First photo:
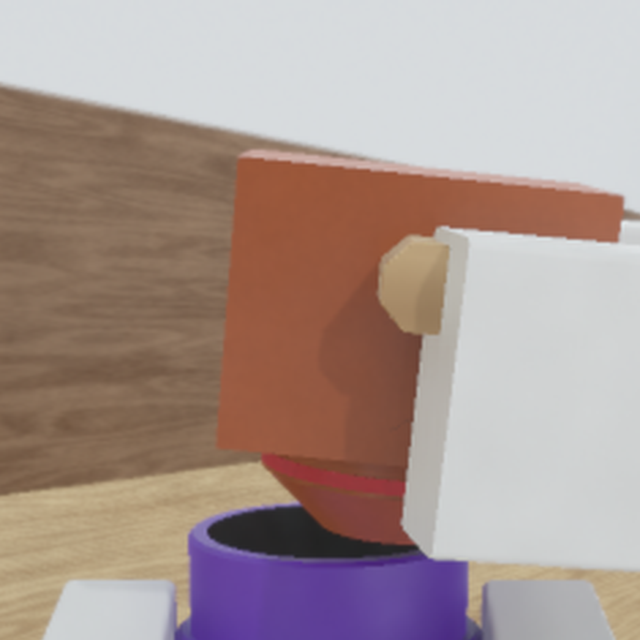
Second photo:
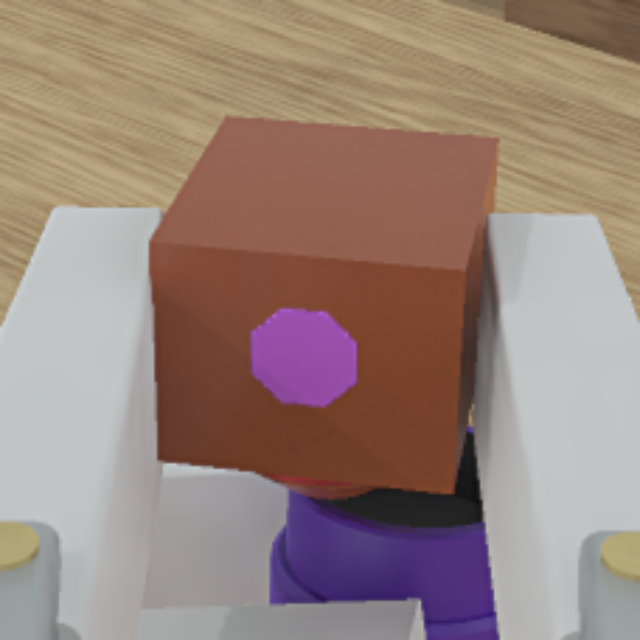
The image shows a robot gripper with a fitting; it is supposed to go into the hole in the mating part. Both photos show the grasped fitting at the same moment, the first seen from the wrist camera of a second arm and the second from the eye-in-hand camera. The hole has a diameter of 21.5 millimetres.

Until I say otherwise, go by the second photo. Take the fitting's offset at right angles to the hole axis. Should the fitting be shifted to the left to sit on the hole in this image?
No
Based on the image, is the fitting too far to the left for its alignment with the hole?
Yes
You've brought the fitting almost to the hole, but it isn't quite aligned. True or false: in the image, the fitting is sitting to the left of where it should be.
True
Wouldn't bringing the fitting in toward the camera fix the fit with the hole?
No
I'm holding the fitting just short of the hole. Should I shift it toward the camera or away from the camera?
I should shift it away from the camera.
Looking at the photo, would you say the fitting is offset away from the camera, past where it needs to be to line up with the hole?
No
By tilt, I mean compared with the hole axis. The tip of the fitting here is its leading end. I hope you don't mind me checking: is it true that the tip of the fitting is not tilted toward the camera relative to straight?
Yes
